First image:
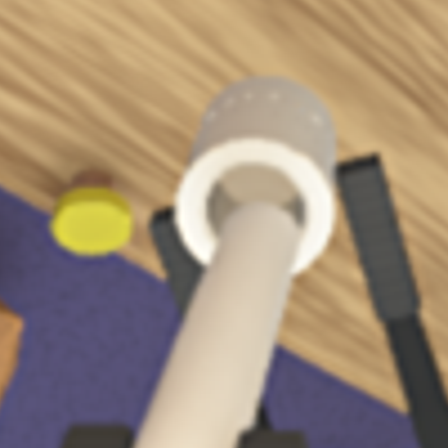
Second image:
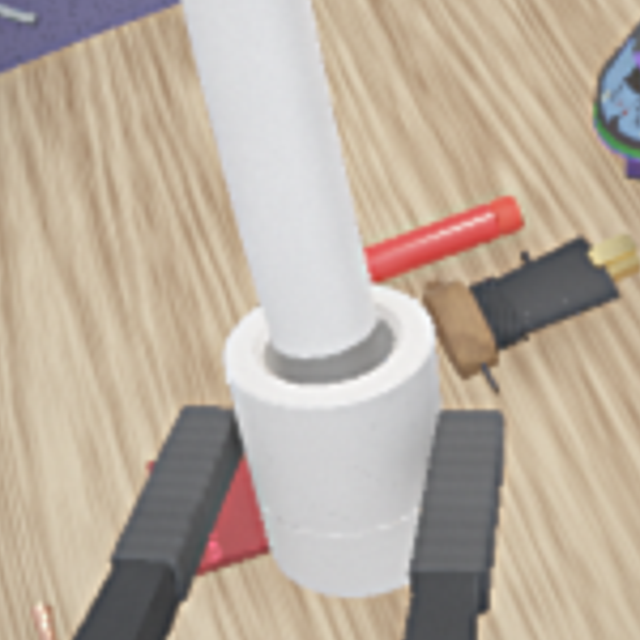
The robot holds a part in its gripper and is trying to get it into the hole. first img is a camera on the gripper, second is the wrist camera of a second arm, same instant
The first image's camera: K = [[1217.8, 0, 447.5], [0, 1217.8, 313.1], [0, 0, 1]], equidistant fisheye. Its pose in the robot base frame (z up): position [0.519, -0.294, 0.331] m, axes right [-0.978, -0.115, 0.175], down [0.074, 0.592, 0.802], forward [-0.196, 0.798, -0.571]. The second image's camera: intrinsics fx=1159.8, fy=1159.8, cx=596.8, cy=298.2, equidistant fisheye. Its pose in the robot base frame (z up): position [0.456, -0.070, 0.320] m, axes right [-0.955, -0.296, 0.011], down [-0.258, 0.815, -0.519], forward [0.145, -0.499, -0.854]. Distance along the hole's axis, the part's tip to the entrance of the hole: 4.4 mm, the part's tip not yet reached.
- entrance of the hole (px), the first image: (254, 213)
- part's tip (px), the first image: (261, 238)
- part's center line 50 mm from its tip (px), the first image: (206, 399)
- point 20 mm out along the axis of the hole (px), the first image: (245, 266)
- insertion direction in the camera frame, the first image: [-0.07, -0.50, 0.86]
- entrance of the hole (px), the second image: (327, 338)
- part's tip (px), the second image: (323, 325)
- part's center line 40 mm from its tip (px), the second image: (252, 27)
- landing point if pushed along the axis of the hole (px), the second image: (328, 353)
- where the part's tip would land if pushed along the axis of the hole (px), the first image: (263, 227)
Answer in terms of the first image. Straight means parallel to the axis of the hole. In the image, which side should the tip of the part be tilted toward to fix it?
Left
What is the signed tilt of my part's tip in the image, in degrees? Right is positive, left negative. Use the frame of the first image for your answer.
5.1°
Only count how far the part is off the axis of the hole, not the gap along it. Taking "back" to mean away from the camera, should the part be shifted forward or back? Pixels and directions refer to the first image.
forward
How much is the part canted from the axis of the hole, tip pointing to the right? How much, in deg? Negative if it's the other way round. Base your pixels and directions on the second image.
+4.6
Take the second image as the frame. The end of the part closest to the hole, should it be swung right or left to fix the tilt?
It should be swung left.
